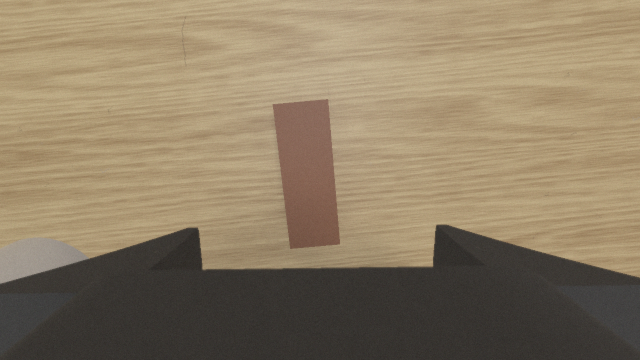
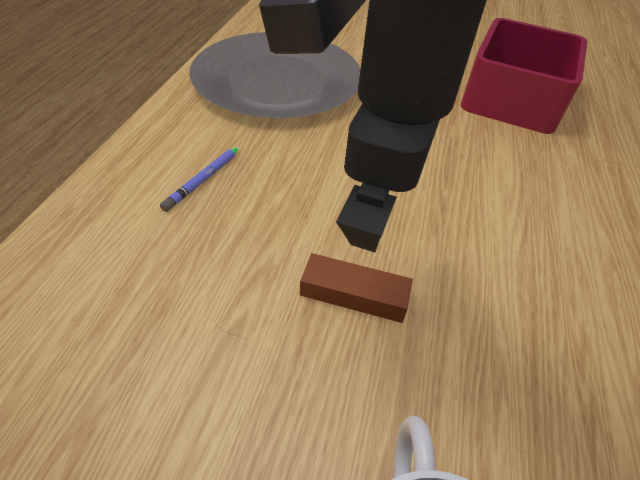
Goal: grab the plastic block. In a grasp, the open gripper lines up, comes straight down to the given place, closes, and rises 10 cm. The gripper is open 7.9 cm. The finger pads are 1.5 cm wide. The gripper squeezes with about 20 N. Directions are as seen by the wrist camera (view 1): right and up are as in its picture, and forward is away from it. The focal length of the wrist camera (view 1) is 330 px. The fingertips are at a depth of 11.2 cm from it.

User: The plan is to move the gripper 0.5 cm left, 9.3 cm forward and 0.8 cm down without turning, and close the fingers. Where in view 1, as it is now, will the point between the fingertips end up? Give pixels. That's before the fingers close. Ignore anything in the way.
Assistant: (310, 229)

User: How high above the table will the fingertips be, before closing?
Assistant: 1.2 cm

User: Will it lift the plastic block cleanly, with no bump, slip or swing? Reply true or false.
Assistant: true
